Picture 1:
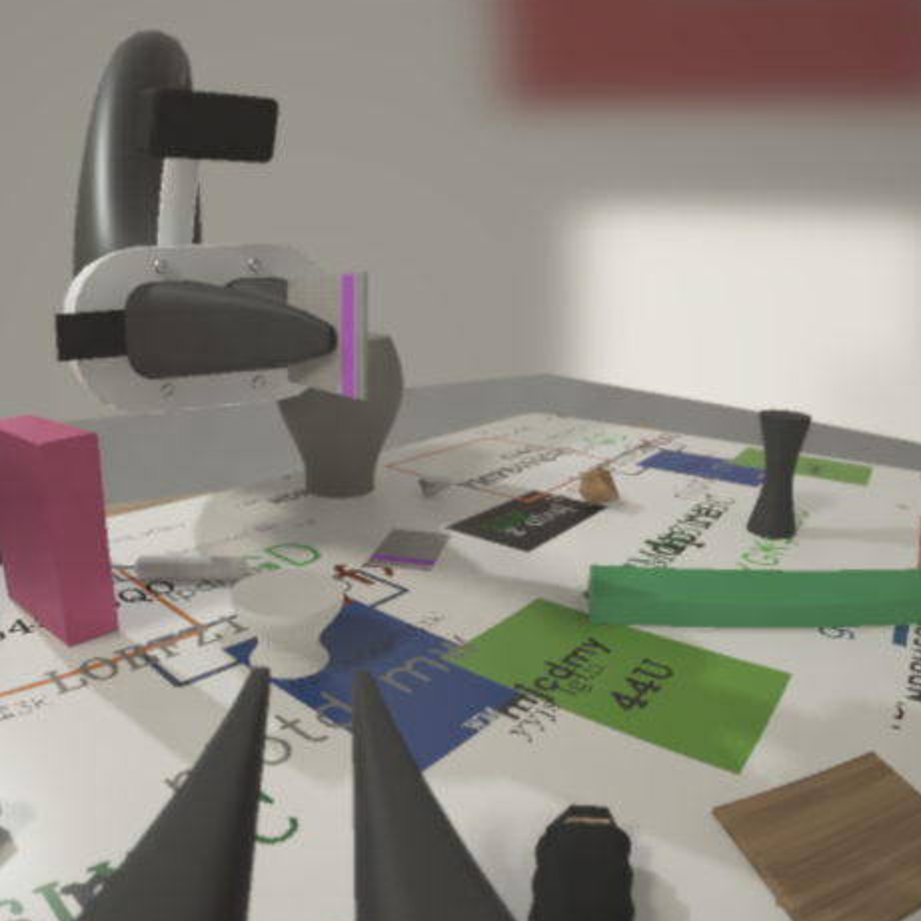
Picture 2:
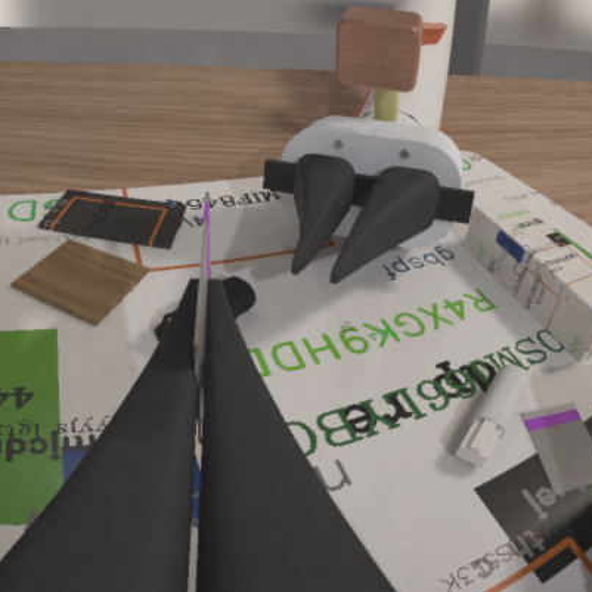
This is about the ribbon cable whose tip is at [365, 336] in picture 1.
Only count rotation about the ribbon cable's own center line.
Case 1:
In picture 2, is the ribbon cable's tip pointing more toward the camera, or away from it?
away
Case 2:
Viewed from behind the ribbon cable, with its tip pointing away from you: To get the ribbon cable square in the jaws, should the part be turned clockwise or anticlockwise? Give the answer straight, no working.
clockwise
